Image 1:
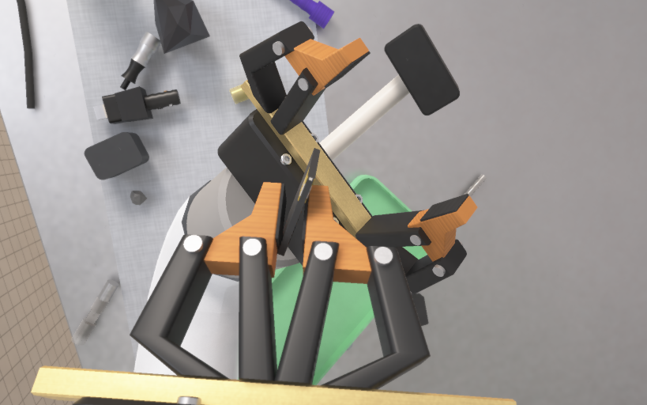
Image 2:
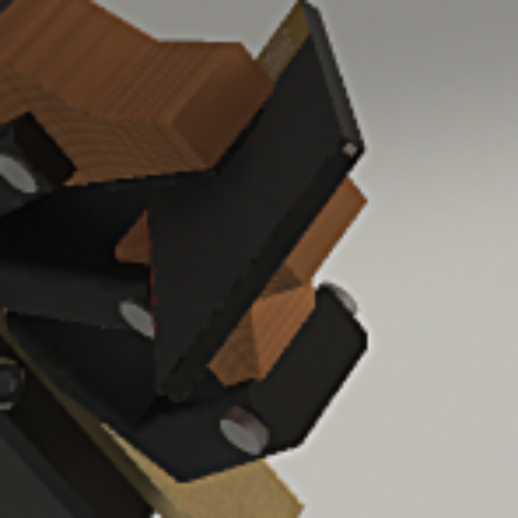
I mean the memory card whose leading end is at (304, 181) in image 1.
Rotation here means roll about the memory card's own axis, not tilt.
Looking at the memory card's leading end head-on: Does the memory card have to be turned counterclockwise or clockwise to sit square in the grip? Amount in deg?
Clockwise, 18 deg
